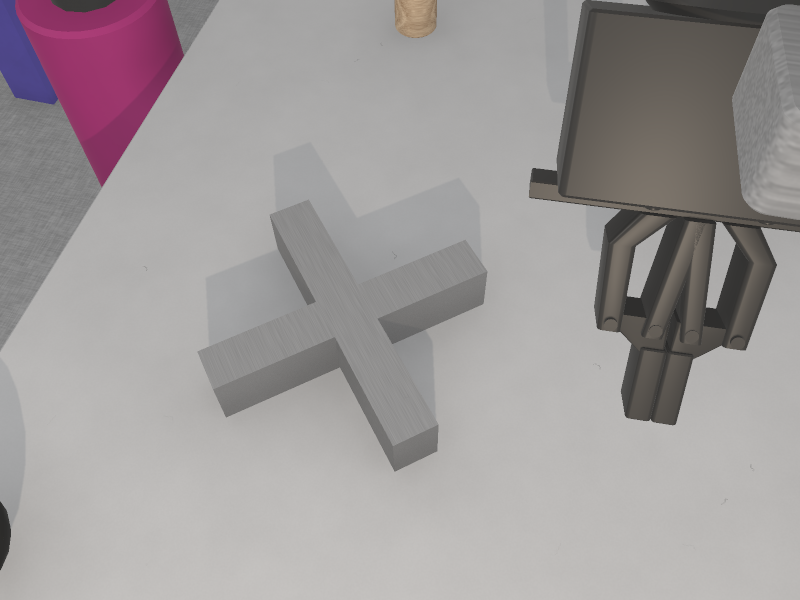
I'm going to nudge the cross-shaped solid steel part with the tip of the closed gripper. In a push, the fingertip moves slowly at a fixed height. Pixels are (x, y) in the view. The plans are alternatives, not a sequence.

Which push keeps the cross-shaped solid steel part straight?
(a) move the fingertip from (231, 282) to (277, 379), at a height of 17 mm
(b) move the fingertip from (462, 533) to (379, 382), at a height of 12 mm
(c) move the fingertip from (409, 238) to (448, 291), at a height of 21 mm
(b)
